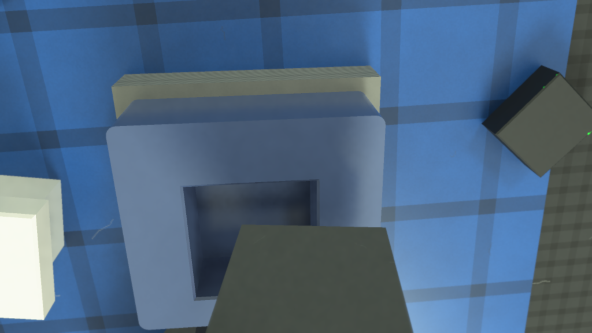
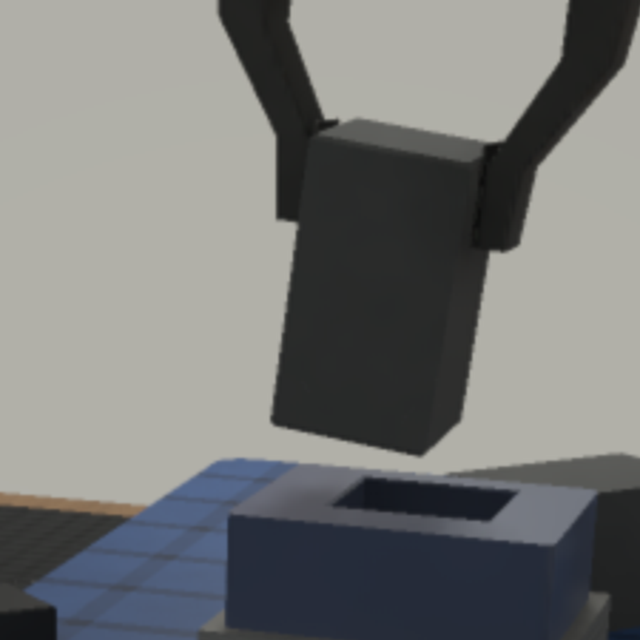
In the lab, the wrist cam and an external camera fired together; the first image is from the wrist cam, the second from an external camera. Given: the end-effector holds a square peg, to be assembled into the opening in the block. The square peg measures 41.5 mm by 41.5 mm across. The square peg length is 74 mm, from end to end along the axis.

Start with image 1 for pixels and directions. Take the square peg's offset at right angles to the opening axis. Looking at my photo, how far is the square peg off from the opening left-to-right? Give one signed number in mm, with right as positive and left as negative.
+17.4 mm
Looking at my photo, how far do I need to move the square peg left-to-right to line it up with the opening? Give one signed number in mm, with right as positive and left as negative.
-17.4 mm
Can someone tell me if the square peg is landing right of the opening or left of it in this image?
It's landing right of it.
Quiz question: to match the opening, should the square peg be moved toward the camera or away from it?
Toward it
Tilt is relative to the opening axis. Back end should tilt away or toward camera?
away
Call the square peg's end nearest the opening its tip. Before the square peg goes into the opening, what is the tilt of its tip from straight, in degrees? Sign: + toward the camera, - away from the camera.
-3.6°
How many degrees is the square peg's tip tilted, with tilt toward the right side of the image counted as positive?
6.5°
